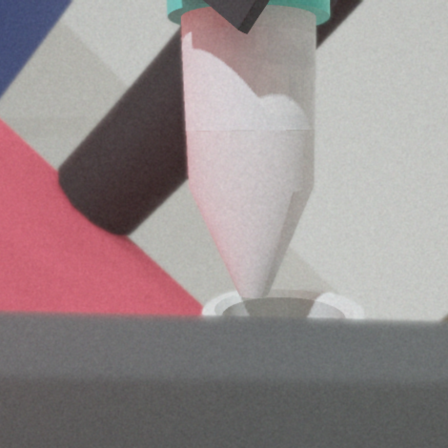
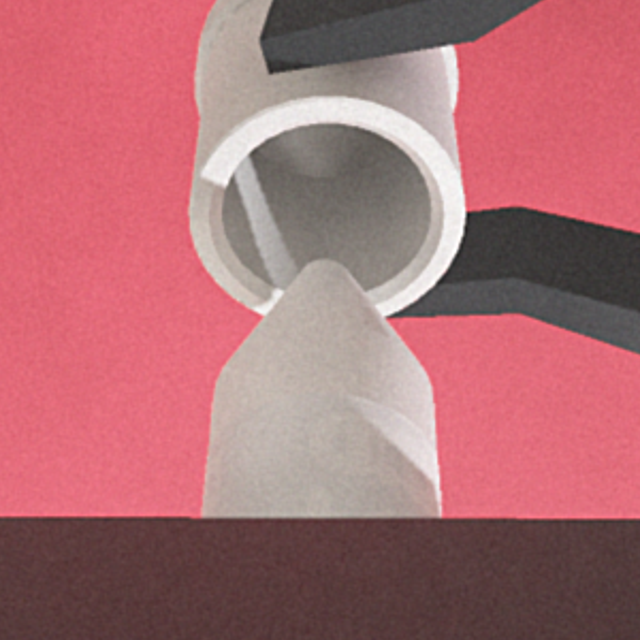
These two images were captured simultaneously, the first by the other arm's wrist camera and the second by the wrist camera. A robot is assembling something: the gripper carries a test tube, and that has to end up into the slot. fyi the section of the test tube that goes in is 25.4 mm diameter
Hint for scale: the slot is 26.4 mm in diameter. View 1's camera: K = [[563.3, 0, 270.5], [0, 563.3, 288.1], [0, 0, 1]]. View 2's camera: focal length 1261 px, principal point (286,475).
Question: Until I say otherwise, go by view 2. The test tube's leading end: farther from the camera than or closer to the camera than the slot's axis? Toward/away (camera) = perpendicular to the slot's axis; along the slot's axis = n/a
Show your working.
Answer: View 2: tip at (324,279), slot at (326,223)
View 1: tip at (253,294), slot at (283,308)
Let g be the gap along the axis, d the offset away from view 2's camera, and s the offset to the right in view 2
s ≈ -0.2 mm
In view 2 it looks 7.0 mm out along the axis: 0.57 g + 0.82 d = 7.0
In view 1 it looks 3.0 mm out along the axis: 0.95 g + 0.07 d - 0.31 s = 3.0
Solving: g = 2.6 mm, d = 6.7 mm
Answer: farther

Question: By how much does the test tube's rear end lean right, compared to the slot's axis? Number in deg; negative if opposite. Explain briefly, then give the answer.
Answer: Tip at (324,279)
30 mm back along its center line: (322,450)
If it were straight, that would be at (325,445)
The difference has a component of 2.9 px left
At about 8.98 px/mm, that's 2.9 / 8.98 = 0.3 mm
Its rear end leans asin(0.3 / 30) = 1° that way, so its tip points right
Answer: -1

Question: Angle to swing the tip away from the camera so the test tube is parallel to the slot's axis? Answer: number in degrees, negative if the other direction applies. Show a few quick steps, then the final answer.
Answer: If it were straight, the test tube would be seen about 38° from end-on
It's seen about 39° from end-on
Its rear end leans 39 - 38 = 1° farther from the camera, so its tip points closer to the camera
Answer: 1
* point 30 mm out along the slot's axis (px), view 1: (287,164)
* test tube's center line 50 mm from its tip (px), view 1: (249,42)
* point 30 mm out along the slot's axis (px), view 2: (327,384)
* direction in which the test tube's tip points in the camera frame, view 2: [0.03, -0.74, 0.67]
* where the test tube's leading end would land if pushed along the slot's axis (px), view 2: (324,266)
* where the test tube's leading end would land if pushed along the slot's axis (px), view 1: (253,305)

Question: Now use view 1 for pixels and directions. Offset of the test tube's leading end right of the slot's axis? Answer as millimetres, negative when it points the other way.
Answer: -6.4

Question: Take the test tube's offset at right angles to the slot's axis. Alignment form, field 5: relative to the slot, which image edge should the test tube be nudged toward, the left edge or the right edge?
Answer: Right edge
